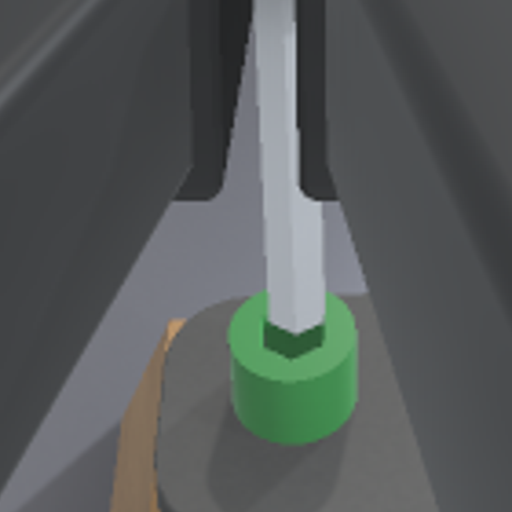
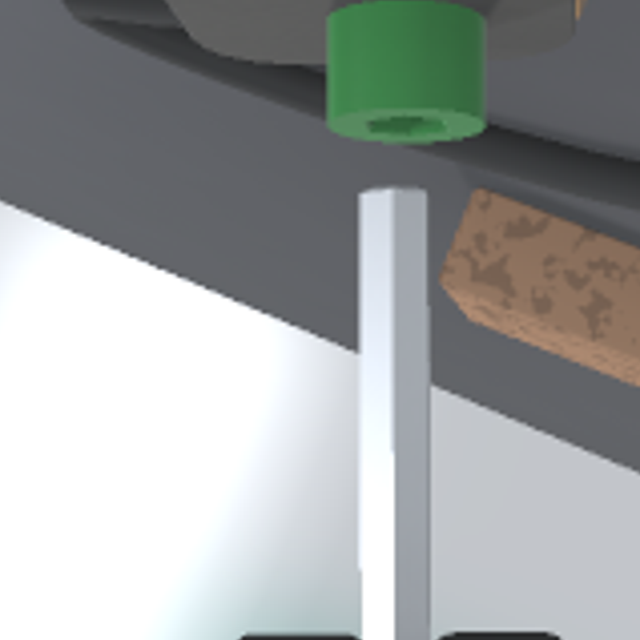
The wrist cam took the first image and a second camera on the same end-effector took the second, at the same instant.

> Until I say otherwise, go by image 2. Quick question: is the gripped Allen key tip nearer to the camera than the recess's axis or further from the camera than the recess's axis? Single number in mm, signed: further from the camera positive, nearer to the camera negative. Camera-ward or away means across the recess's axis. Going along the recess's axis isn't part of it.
-3
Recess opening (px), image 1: [292, 331]
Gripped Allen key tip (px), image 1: [297, 312]
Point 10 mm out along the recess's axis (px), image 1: [288, 240]
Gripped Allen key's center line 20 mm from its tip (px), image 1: [289, 120]
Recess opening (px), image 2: [407, 126]
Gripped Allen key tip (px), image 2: [394, 192]
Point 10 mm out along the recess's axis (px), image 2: [407, 272]
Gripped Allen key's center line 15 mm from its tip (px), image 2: [395, 417]
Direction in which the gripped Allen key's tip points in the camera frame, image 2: [-0.01, -1.00, 0.04]
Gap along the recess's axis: 5 mm
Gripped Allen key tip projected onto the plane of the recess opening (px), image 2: [393, 116]
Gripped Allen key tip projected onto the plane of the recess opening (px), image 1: [299, 358]
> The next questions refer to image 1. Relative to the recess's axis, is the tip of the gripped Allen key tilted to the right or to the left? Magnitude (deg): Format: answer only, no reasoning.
0°
